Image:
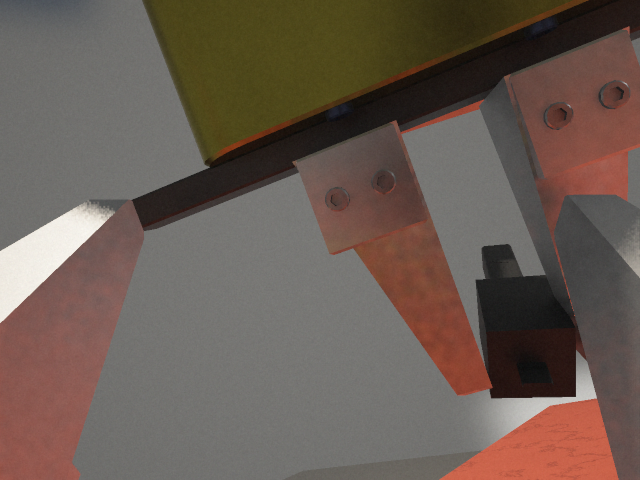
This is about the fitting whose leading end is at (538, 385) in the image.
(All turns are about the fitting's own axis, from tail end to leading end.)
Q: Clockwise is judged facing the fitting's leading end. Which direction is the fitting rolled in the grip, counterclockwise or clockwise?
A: clockwise
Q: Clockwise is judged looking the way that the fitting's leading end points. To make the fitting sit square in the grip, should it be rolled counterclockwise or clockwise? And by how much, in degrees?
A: clockwise, 13.0°
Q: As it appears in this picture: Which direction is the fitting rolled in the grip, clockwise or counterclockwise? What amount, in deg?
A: clockwise, 13.0°
